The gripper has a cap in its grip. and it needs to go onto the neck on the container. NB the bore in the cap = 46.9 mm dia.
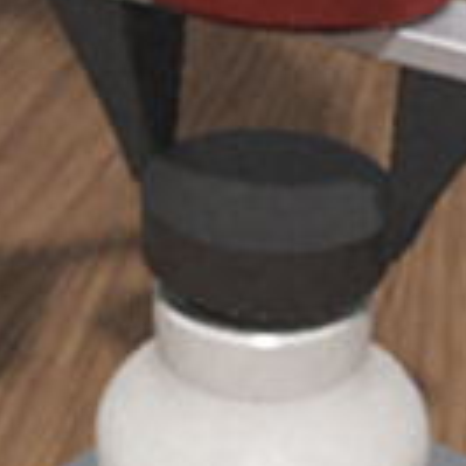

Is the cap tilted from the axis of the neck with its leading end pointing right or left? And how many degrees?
2° left
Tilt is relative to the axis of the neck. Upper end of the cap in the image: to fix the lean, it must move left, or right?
left
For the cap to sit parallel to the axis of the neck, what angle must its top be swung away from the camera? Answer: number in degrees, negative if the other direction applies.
1
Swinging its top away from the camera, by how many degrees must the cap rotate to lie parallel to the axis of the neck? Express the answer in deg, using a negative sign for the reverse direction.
1
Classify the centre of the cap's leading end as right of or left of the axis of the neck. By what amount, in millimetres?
0.4 mm right
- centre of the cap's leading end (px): (265, 246)
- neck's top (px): (263, 277)
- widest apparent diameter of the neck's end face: 211 px
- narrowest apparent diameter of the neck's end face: 112 px
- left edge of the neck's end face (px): (157, 276)
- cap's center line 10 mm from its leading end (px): (268, 203)
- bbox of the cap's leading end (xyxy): [140, 186, 390, 319]
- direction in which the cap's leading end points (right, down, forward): [-0.11, 0.85, 0.52]
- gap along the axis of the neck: 7.5 mm
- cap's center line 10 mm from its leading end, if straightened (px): (266, 203)
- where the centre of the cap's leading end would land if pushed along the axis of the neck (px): (265, 278)
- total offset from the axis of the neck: 0.4 mm
